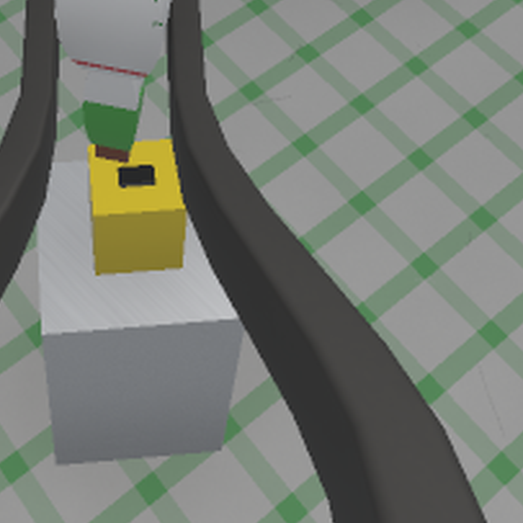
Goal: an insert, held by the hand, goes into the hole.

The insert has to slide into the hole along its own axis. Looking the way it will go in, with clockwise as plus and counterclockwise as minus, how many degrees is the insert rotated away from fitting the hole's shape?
+17°

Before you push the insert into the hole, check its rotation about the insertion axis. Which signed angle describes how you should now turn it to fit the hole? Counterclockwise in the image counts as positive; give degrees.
+17°

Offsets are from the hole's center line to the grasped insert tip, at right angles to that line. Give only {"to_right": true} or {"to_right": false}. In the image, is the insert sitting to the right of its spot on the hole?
{"to_right": false}

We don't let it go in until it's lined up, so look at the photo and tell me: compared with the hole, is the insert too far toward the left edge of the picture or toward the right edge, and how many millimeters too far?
Toward the left edge, 3.5 mm

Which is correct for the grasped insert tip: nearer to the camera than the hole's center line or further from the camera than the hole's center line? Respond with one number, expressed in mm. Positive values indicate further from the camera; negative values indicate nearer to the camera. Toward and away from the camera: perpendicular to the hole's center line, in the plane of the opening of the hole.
-0.5

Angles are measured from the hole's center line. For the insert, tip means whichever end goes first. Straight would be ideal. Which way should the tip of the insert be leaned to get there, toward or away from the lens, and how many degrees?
Toward the lens, 5°

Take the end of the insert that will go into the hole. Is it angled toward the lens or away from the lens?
Away from the lens

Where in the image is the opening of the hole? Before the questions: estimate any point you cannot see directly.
(136, 176)

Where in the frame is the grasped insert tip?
(113, 151)

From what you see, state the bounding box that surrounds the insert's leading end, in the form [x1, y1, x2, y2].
[95, 139, 131, 164]

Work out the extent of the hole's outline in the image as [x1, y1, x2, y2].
[117, 164, 156, 187]

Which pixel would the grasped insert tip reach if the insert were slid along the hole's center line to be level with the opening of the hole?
(113, 178)
